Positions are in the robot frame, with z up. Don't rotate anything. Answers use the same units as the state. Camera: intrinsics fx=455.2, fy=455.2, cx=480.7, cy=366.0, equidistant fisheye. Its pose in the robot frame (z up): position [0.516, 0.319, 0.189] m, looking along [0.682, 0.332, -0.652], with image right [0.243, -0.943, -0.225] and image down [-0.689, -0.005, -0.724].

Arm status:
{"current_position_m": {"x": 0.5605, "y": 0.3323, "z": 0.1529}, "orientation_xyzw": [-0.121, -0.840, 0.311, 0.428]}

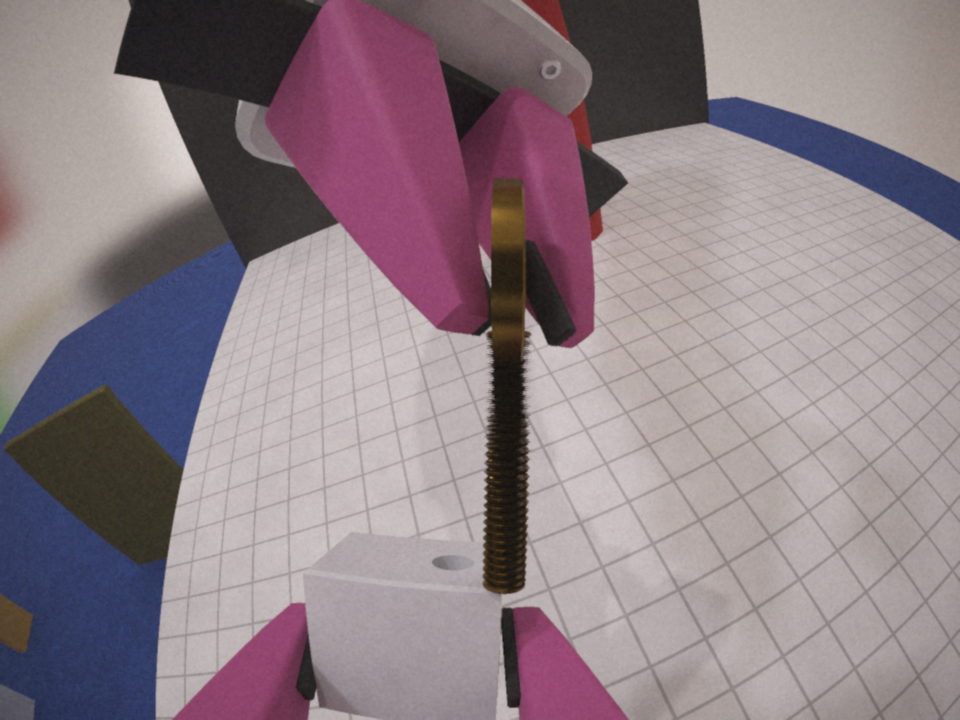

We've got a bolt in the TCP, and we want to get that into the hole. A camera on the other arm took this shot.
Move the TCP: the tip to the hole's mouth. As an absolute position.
{"x": 0.5644, "y": 0.3423, "z": 0.1484}
